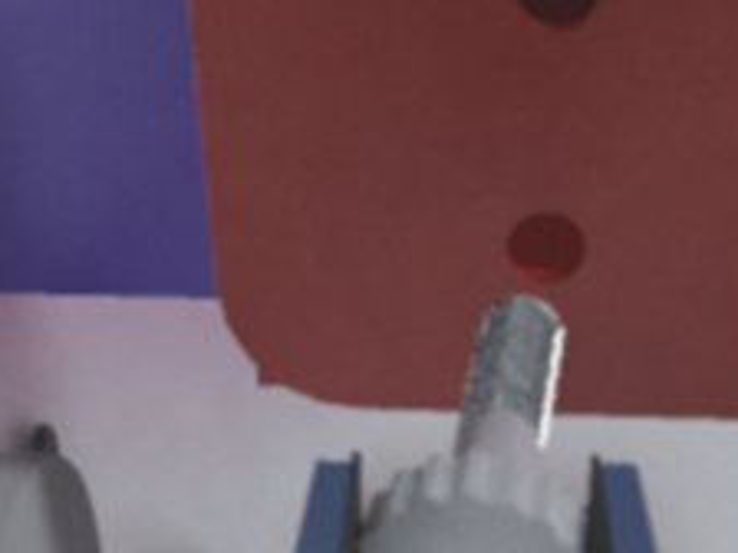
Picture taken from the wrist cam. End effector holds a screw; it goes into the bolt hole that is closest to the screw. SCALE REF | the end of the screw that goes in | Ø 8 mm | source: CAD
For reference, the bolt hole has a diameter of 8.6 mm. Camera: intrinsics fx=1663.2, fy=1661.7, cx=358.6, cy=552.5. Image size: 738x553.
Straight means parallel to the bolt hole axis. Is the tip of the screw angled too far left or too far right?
Too far right
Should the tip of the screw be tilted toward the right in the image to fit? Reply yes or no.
no
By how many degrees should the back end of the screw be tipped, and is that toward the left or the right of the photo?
4°, toward the right.
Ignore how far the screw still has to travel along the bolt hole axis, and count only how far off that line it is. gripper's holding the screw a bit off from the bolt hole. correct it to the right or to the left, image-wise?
to the right
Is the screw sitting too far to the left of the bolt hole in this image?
Yes
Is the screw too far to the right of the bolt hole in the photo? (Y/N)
N
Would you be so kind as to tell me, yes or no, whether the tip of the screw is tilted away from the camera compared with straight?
Yes
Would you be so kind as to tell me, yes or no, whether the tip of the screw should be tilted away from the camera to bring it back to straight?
No
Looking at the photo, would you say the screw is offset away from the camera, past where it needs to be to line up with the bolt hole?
No
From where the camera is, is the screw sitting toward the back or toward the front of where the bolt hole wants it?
front
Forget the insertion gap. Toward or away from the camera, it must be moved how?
Away from the camera
